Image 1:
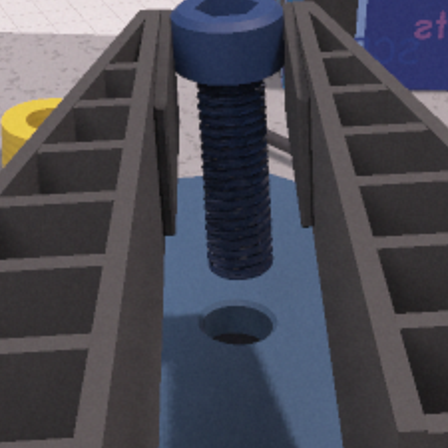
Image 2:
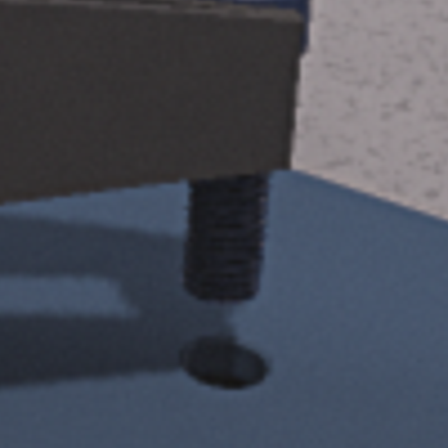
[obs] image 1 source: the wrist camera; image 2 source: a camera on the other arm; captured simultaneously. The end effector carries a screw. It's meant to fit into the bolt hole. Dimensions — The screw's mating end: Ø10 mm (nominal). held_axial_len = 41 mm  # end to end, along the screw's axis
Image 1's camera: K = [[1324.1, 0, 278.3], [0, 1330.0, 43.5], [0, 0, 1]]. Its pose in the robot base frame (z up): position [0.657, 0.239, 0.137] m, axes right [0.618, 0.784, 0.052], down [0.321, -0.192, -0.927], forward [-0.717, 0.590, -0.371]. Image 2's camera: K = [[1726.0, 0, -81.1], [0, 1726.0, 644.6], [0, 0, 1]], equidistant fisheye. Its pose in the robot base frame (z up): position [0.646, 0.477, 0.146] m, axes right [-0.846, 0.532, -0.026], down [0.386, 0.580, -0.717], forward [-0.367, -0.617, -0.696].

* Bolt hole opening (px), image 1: (237, 321)
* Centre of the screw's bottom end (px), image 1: (240, 264)
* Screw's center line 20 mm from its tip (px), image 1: (233, 141)
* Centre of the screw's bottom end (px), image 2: (220, 287)
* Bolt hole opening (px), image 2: (226, 361)
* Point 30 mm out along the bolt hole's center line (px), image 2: (245, 151)
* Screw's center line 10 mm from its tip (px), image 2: (227, 214)
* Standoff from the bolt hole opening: 11.0 mm
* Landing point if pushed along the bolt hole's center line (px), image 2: (214, 360)
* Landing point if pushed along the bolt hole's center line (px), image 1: (237, 327)
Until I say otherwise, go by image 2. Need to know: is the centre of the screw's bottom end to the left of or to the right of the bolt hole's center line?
Left
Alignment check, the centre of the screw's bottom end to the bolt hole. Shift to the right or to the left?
Right
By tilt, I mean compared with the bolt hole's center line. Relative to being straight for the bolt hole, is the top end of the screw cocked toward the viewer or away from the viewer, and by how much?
Away from the viewer, 5°
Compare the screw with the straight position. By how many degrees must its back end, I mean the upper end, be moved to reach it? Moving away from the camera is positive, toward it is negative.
-5°
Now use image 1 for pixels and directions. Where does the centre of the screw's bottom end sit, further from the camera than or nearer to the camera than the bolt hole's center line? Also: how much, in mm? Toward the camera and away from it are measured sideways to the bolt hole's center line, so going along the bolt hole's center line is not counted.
1.5 mm nearer
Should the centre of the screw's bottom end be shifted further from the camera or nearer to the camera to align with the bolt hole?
Further
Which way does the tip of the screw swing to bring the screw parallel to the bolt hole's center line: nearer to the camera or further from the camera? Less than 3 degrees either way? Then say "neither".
neither
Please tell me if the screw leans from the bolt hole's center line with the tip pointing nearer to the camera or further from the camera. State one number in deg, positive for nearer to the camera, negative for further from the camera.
0
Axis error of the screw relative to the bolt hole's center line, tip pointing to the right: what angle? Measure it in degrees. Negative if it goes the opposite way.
5
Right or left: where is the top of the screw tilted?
left
